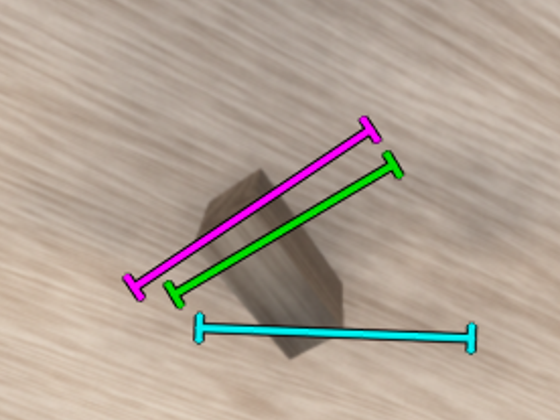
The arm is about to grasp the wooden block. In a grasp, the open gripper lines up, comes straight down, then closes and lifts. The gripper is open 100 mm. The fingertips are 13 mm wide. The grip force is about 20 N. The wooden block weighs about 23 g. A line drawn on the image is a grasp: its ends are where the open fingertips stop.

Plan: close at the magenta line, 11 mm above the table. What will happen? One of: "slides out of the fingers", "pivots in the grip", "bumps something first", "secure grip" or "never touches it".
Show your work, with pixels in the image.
Open fingertips: (134, 287) and (370, 129)
Way in: clear.
The fingers overlap it by 22 mm from their tips.
Width at the pads: 22 mm
Once gripped, the pads press on it head-on.
Weight: about 23 g
Center of mass: (275, 266), 19 mm horizontally from the middle of where it's gripped
The pads can hold that.
Answer: secure grip
